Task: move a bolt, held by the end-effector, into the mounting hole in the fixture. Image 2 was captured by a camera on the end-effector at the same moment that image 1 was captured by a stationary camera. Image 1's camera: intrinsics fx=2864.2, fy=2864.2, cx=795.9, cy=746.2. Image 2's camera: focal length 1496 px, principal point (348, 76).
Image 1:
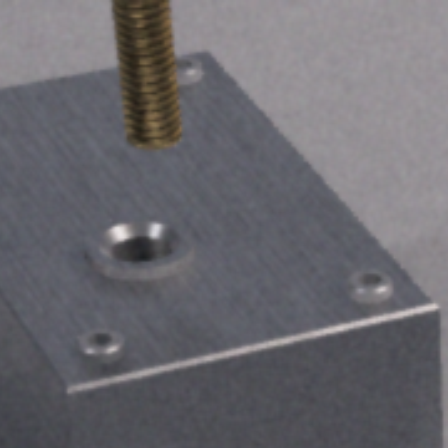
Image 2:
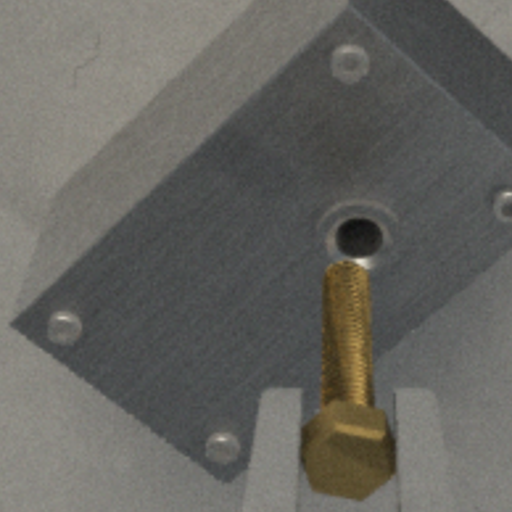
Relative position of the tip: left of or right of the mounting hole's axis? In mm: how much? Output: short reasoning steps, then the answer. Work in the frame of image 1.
Tip at (154, 138), mounting hole at (139, 241)
Gap along the axis ≈ 11.7 mm
Pushed straight in, it lands at (163, 237)
Its miss has a component of 23.9 px right
Scale that way ≈ 9.6 px/mm
Offset = 23.9 / 9.6 = 2.5 mm
Answer: Right, 2.5 mm
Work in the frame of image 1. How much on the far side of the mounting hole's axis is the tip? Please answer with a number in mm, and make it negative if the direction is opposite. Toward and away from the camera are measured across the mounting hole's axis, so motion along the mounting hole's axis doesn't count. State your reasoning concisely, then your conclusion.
Image 1: tip at (154, 138), mounting hole at (139, 241)
Image 2: tip at (346, 279), mounting hole at (358, 242)
Let g be the gap along the axis, d the offset away from image 1's camera, and s the offset to the right in image 1
s ≈ 2.5 mm
In image 1 it looks 10.5 mm out along the axis: 0.88 g + 0.48 d = 10.5
In image 2 it looks -1.7 mm across the axis (right is positive): -0.89 d - 0.46 s = -1.7
Solving: g = 11.6 mm, d = 0.6 mm
Answer: 0.6
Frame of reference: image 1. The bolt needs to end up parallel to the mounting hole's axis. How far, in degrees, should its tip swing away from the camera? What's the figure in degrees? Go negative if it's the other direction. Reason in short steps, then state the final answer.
Tip at (154, 138)
10 mm back along its center line: (145, 48)
If it were straight, that would be at (145, 48)
The difference has a component of 0.3 px closer to the camera
At about 4.3 px/mm, that's 0.3 / 4.3 = 0.1 mm
Its tail end leans asin(0.1 / 10) = 1° that way, so its tip points farther from the camera
Answer: -1
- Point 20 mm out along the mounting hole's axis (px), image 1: (122, 67)
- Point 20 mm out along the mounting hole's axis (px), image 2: (359, 331)
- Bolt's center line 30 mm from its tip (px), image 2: (348, 435)
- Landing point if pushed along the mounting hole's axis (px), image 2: (346, 230)
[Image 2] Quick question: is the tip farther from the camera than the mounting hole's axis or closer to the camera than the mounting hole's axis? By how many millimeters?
Closer, 1.9 mm
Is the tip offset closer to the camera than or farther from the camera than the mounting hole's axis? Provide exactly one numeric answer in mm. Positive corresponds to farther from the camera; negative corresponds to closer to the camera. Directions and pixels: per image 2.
-1.9
